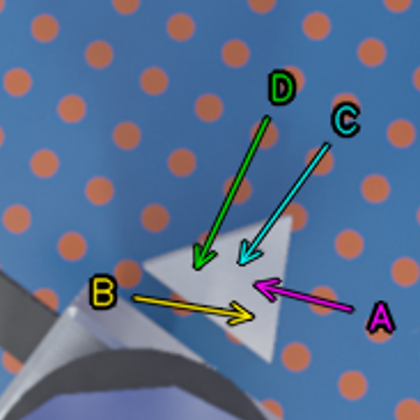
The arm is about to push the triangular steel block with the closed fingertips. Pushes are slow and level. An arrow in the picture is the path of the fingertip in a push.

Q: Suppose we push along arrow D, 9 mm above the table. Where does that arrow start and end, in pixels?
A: From (267, 118) to (197, 266)

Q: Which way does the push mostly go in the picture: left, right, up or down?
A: down

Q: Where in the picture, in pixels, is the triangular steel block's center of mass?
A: (231, 278)

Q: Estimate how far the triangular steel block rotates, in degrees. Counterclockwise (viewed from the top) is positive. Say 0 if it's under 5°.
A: 24
